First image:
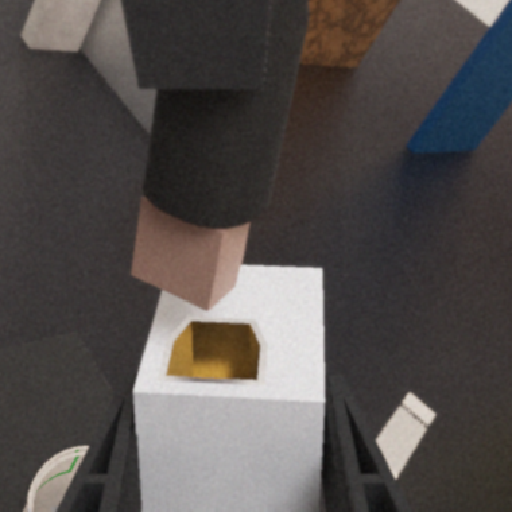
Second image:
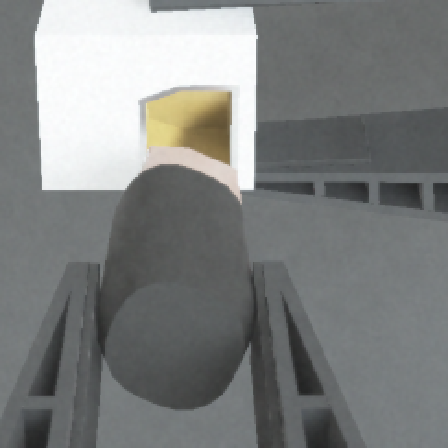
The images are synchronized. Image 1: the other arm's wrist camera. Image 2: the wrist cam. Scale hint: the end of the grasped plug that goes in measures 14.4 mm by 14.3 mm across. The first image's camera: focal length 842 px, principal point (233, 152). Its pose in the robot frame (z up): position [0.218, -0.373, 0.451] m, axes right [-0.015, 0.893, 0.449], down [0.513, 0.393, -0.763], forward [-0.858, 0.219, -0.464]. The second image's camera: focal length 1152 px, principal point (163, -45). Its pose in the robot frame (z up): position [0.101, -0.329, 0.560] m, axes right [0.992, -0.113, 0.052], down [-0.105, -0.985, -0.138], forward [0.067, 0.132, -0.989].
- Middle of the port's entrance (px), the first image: (216, 348)
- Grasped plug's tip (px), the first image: (192, 274)
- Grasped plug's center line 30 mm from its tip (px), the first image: (222, 104)
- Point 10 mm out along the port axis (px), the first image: (215, 298)
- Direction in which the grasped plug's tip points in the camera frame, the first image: [-0.17, 0.89, 0.41]
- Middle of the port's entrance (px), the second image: (188, 129)
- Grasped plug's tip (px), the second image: (178, 189)
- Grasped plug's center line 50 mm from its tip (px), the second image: (174, 342)
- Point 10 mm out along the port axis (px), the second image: (189, 159)
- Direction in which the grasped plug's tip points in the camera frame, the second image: [0.02, -0.17, 0.99]
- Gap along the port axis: 13.1 mm
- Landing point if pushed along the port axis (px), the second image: (178, 149)
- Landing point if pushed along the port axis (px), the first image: (194, 340)

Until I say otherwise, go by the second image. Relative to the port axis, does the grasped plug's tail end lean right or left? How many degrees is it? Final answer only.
Left, 0.7°

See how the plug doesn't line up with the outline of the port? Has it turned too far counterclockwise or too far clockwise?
clockwise

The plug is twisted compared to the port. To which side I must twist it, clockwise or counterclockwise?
Counterclockwise

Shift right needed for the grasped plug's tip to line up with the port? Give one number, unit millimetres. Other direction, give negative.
1.9

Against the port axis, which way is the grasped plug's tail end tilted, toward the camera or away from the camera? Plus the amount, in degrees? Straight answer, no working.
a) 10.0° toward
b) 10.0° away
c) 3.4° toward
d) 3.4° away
a

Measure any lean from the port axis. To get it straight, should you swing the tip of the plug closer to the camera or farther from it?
closer

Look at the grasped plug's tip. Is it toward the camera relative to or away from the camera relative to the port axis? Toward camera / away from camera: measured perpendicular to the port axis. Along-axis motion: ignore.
Away

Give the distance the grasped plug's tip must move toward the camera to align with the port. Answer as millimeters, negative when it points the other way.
3.8

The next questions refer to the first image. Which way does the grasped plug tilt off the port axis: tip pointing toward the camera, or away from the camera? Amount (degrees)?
Away, 0.5°

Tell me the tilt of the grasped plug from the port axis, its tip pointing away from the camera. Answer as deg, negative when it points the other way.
0.5

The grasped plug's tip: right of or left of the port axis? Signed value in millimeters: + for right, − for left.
-3.6

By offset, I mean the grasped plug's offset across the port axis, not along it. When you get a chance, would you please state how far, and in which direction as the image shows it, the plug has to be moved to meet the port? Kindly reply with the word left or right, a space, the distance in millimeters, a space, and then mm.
right 3.6 mm
